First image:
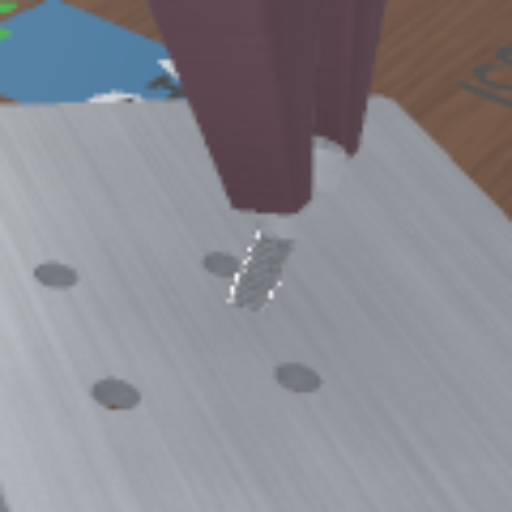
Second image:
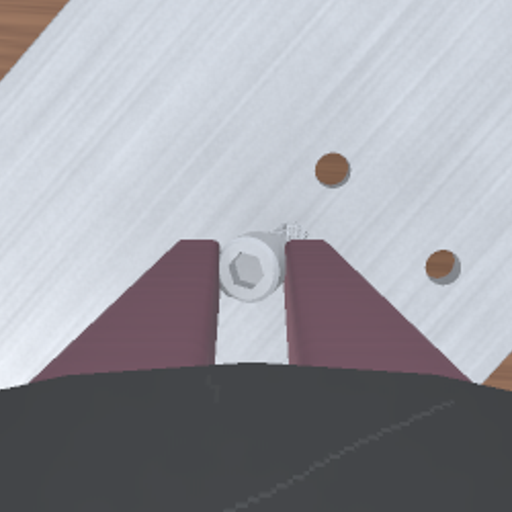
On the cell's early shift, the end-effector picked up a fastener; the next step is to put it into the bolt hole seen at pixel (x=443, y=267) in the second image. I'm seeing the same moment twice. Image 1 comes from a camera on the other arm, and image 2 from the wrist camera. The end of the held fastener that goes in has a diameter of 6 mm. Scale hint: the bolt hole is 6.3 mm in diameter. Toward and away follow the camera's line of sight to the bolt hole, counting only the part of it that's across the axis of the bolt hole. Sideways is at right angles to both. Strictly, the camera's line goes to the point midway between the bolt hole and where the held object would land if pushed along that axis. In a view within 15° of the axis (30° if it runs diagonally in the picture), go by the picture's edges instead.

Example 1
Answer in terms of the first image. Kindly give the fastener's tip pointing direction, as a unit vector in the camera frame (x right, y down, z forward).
[-0.29, 0.84, 0.45]
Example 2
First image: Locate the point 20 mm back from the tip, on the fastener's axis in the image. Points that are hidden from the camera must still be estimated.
(303, 171)
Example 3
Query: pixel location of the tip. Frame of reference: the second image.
(292, 238)
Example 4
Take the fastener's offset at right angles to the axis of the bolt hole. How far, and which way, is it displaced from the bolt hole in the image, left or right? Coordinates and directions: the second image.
20.2 mm left
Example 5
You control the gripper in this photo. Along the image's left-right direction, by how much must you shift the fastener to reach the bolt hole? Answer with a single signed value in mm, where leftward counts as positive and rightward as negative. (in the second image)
-20.2 mm
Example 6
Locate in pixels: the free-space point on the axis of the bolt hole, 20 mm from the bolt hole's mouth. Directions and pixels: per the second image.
(477, 303)
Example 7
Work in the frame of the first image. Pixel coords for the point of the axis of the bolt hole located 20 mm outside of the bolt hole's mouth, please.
(145, 265)
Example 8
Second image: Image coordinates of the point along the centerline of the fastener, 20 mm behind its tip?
(255, 263)
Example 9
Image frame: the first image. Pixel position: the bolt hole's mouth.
(115, 394)
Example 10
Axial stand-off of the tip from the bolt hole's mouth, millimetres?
2.0 mm
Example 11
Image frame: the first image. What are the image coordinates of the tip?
(246, 306)
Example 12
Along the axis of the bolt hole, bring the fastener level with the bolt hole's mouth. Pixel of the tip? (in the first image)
(242, 318)
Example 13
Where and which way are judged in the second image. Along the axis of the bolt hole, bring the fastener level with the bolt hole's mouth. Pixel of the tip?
(292, 235)
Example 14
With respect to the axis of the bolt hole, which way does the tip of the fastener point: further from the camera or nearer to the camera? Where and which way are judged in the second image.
further
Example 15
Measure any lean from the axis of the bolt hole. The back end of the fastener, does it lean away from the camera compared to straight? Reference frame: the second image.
No
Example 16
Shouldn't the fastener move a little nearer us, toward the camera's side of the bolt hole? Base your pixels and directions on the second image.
No
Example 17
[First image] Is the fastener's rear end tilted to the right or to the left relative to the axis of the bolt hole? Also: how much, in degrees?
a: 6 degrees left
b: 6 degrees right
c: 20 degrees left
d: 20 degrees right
b
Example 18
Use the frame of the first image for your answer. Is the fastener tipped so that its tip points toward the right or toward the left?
Its tip points toward the left.
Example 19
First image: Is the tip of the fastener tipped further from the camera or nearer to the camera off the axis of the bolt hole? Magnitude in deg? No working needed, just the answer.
nearer, 16 degrees
